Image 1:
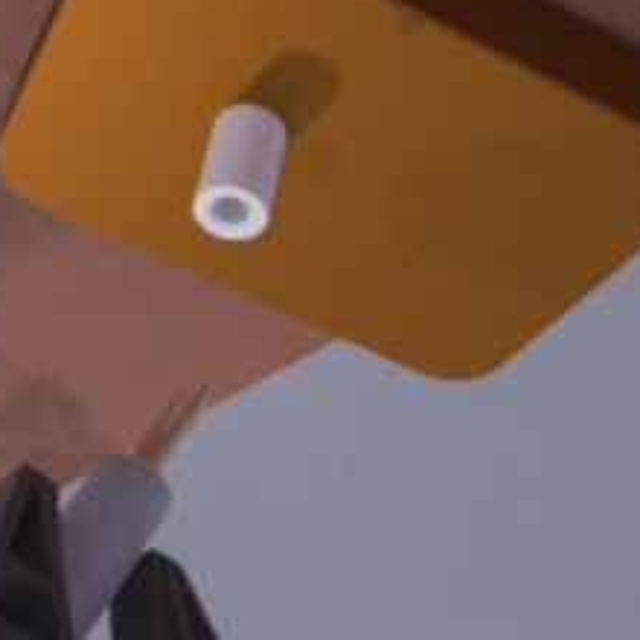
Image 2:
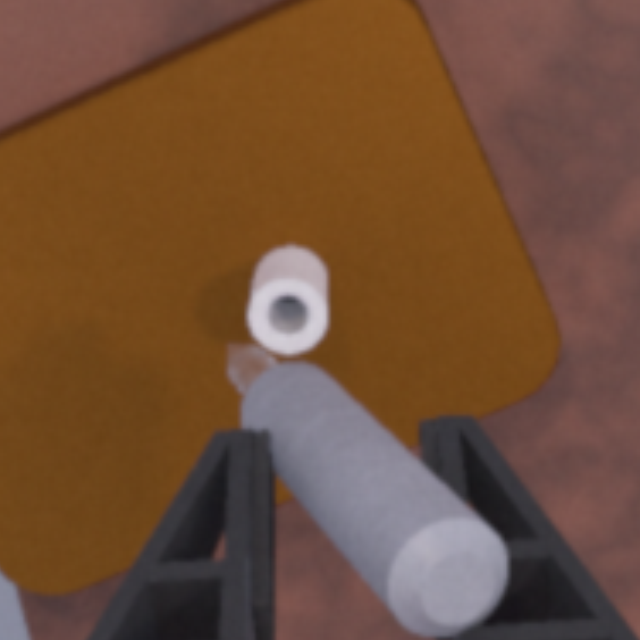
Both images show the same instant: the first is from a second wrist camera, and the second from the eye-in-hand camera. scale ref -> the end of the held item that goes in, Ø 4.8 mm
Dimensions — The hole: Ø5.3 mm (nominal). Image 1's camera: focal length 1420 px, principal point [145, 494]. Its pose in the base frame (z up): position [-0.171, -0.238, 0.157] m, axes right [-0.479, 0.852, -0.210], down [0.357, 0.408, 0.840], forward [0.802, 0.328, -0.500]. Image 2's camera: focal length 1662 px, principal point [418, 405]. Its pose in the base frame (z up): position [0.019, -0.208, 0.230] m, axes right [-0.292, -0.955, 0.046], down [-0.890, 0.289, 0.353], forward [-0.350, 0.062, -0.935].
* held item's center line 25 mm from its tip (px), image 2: [299, 420]
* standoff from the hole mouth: 22 mm
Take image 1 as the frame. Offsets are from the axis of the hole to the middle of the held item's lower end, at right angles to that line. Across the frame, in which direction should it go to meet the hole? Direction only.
left
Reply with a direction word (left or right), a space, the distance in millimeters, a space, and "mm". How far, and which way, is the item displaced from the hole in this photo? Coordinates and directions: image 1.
right 2 mm
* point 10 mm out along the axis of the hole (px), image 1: [216, 271]
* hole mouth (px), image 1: [230, 213]
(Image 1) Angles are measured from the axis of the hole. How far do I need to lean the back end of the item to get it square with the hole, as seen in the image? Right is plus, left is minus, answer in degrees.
15°
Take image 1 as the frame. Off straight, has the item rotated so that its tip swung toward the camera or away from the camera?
Away from the camera
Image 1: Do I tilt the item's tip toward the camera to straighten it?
Yes.
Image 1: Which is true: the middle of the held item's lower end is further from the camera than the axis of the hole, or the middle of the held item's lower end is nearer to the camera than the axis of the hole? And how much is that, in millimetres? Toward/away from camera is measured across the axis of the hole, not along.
further, 6 mm
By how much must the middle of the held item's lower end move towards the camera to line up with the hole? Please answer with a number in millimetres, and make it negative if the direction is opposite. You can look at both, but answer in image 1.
6
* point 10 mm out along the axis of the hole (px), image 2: [285, 341]
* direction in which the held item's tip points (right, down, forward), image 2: [-0.37, -0.32, 0.87]
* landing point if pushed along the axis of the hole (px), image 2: [241, 289]
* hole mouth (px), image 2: [288, 316]
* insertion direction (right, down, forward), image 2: [-0.05, -0.35, 0.93]
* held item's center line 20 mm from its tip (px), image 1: [139, 477]
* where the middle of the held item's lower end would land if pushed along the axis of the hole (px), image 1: [237, 248]
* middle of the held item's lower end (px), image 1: [206, 379]
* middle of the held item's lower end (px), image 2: [230, 347]
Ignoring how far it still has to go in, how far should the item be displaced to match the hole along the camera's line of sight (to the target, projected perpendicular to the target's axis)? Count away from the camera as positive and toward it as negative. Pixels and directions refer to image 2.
+3 mm
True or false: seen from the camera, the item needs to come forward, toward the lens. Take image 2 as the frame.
False
